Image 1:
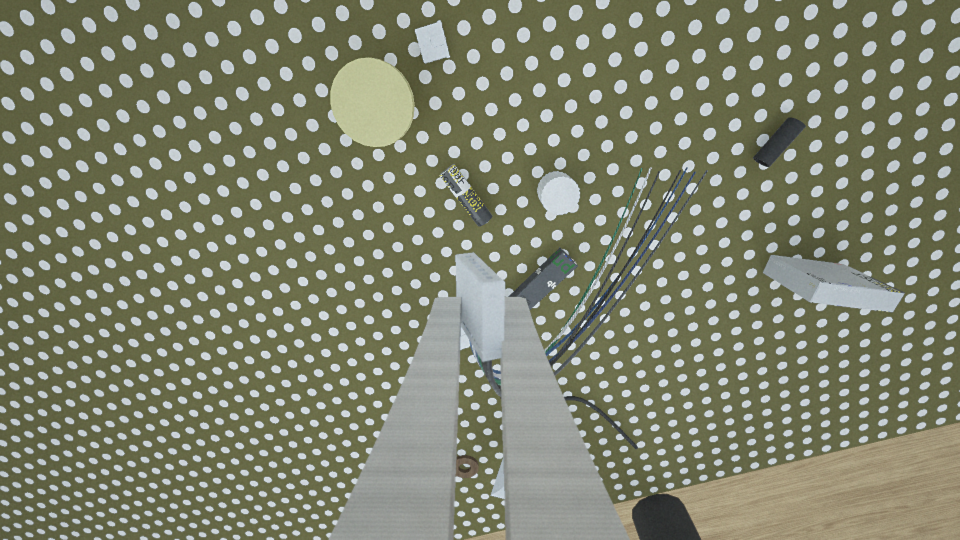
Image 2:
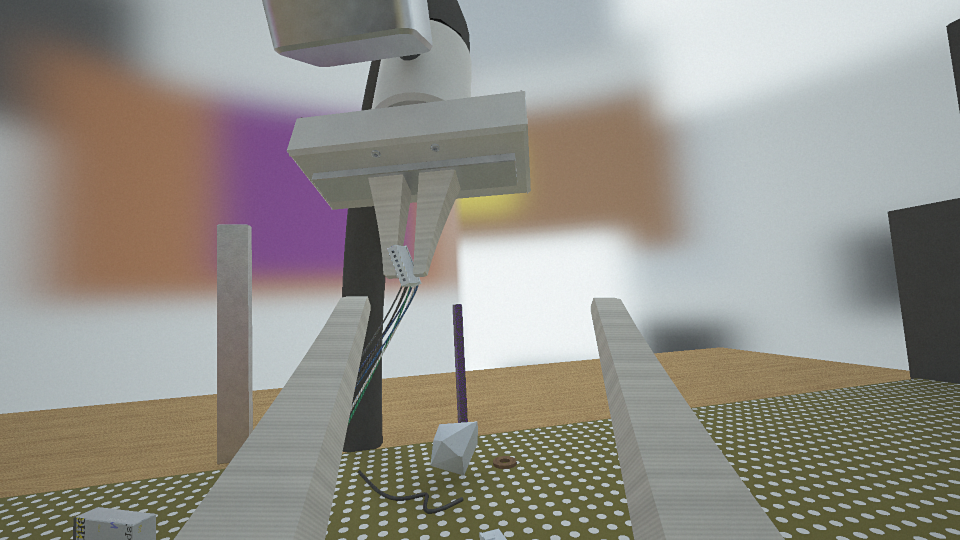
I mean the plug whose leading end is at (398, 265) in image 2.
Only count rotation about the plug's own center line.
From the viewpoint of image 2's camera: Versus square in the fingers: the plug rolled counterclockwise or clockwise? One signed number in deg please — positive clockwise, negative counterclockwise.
-19

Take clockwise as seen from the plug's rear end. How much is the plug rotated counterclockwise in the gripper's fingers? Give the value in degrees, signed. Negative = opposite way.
-19

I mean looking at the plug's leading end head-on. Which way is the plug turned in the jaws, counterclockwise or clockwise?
Counterclockwise

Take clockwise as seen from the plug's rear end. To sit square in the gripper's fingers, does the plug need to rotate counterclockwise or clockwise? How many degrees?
Counterclockwise, 19 degrees
